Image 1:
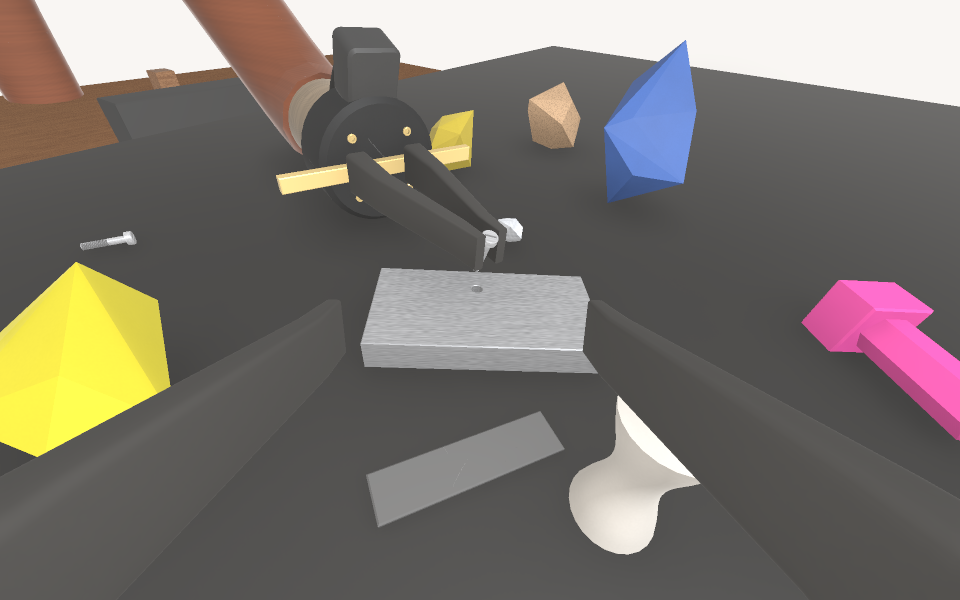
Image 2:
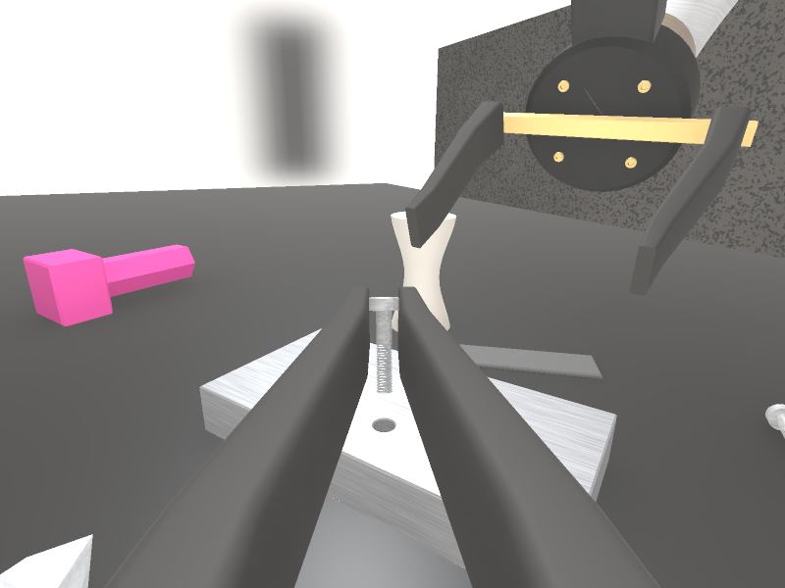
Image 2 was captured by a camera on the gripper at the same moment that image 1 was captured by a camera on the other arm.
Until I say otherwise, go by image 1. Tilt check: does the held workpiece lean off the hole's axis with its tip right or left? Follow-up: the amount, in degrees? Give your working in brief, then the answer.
Tip at [475, 268]
20 mm back along its center line: [488, 240]
If it were straight, that would be at [479, 231]
The difference has a component of 10.1 px right
At about 2.27 px/mm, that's 10.1 / 2.27 = 4.4 mm
Its top leans asin(4.4 / 20) = 13° that way, so its tip points left
Answer: left, 13°
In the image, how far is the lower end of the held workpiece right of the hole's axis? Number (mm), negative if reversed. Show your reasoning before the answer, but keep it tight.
Tip at [475, 268], hole at [476, 288]
Gap along the axis ≈ 10.9 mm
Pushed straight in, it lands at [474, 286]
Its miss has a component of 3.1 px left
Scale that way ≈ 2.02 px/mm
Offset = 3.1 / 2.02 = 1.5 mm
Answer: -1.5
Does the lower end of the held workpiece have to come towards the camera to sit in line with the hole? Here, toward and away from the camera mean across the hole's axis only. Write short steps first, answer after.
Image 1: tip at [475, 268], hole at [476, 288]
Image 2: tip at [384, 392], hole at [384, 424]
Let g be the gap along the axis, d the offset away from image 1's camera, and s the offset to the right in image 1
s ≈ -1.5 mm
In image 1 it looks 9.6 mm out along the axis: 0.78 g + 0.62 d = 9.6
In image 2 it looks 7.7 mm out along the axis: 0.82 g - 0.44 d + 0.36 s = 7.7
Solving: g = 11.0 mm, d = 1.7 mm
Answer: yes
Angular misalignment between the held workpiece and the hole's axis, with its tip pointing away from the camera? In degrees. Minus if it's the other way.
+15
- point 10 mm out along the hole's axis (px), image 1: [478, 272]
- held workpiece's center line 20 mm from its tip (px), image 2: [383, 309]
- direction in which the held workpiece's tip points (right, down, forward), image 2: [0.01, 1.00, -0.02]
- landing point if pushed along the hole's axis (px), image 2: [384, 430]
